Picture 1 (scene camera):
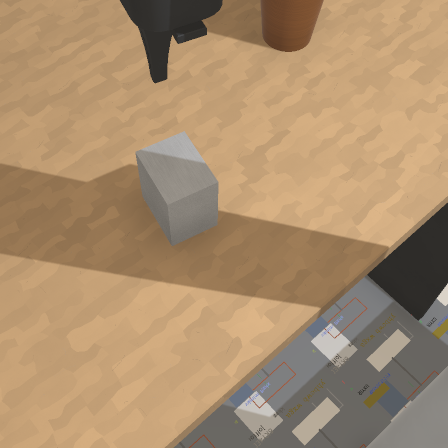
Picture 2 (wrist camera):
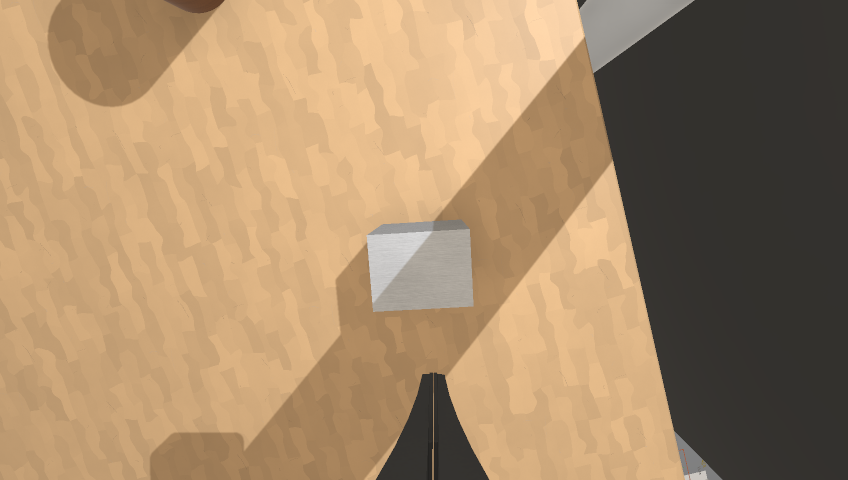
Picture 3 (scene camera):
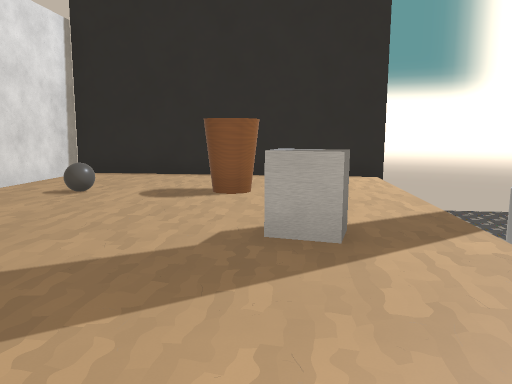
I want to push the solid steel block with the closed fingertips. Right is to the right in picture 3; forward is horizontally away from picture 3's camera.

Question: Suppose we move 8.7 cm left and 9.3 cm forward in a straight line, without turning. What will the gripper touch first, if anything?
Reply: Nothing
